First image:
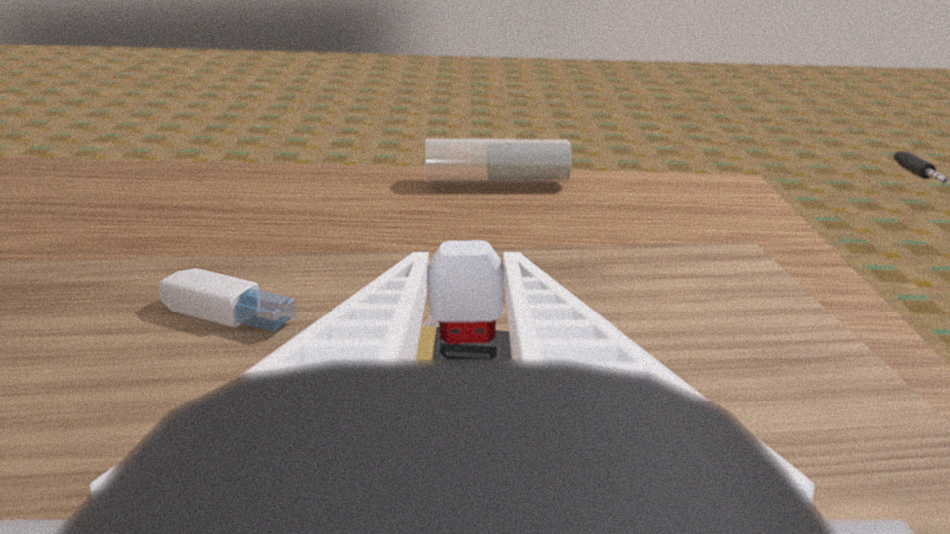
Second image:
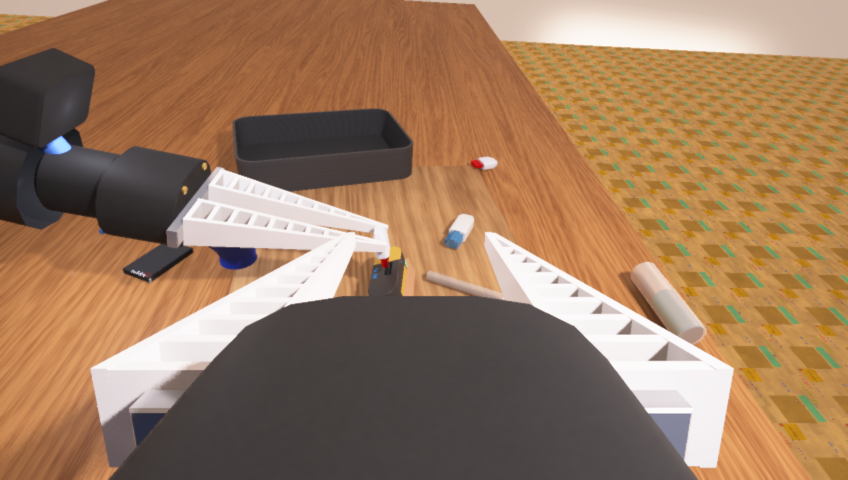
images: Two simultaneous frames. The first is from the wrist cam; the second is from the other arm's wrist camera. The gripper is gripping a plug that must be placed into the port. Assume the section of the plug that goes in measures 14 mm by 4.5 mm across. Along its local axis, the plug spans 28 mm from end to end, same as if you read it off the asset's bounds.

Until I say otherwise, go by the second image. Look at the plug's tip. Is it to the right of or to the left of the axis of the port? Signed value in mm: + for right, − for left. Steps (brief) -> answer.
Leading end at (385, 262), port at (388, 268)
Gap along the axis ≈ 5.8 mm
Pushed straight in, it lands at (388, 268)
Its miss has a component of 0.1 px right
Scale that way ≈ 1.39 px/mm
Offset = 0.1 / 1.39 = 0.1 mm
Final answer: 0.1
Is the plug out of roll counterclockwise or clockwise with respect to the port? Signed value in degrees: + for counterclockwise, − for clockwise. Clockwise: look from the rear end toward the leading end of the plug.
4
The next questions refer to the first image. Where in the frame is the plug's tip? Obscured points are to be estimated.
(467, 338)
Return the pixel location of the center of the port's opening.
(468, 352)
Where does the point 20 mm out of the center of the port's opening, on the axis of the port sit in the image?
(467, 301)
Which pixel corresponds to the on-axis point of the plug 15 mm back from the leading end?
(466, 291)
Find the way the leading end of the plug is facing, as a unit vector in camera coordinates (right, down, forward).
[0.02, 0.81, 0.58]
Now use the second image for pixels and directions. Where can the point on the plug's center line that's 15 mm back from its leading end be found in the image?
(381, 245)
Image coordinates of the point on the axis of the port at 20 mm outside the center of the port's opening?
(378, 247)
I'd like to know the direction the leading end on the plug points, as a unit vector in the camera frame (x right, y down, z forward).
[0.13, 0.84, 0.53]
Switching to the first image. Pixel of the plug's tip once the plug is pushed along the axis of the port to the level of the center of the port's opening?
(468, 352)
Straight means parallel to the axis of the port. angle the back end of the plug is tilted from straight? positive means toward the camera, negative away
-10°
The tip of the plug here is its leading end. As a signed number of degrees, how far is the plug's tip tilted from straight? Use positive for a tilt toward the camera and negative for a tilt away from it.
+10°
